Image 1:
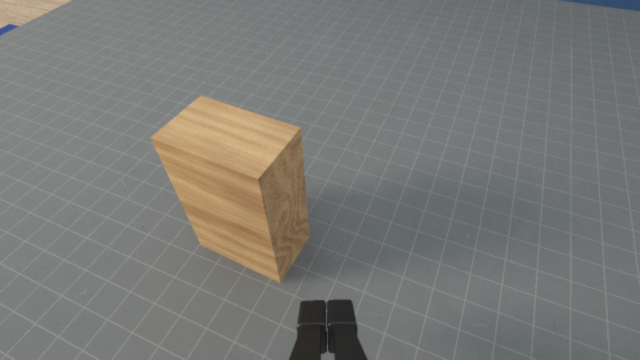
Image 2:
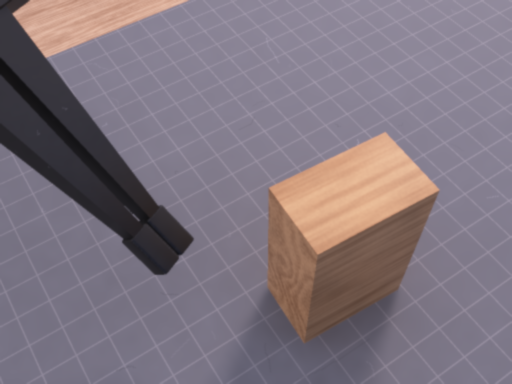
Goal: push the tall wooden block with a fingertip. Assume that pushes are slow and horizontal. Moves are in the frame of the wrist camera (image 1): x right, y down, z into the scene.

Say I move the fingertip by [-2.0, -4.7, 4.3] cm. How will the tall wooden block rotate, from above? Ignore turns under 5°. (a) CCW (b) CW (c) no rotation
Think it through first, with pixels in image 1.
The push goes from [326, 313] to [282, 180].
In image 1, it goes mostly up.
The center of mass is at [243, 195]. Projected to the push's height, it's at [244, 201].
The push's line passes right of the center of mass.
Pushing up, right of the center of mass, turns it counterclockwise.
Answer: a

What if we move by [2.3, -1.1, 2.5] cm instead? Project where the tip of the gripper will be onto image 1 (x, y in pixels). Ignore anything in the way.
[380, 266]

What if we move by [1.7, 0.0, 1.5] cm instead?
[369, 299]
